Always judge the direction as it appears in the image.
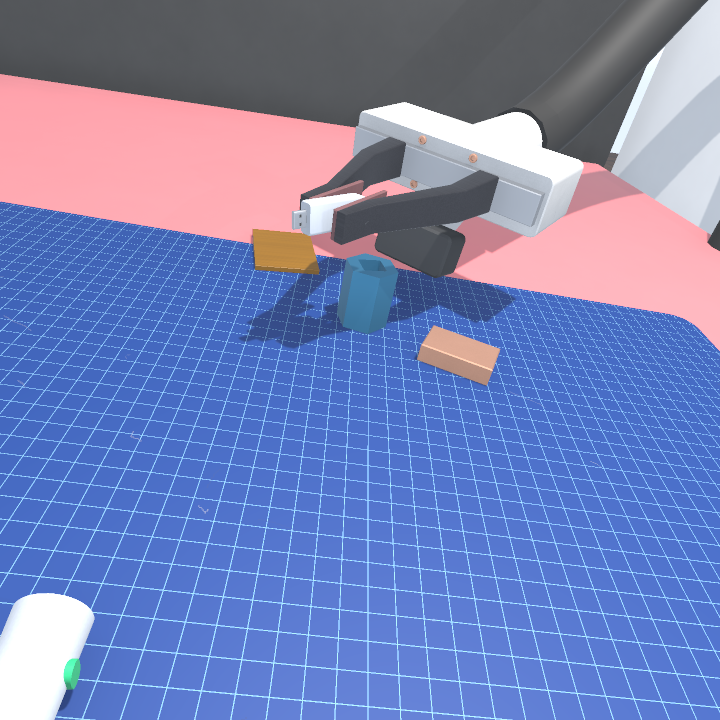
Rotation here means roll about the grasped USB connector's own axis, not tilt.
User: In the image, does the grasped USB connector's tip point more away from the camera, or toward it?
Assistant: toward
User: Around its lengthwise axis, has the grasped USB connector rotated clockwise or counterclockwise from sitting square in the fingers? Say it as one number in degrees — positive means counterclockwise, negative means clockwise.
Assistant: 9
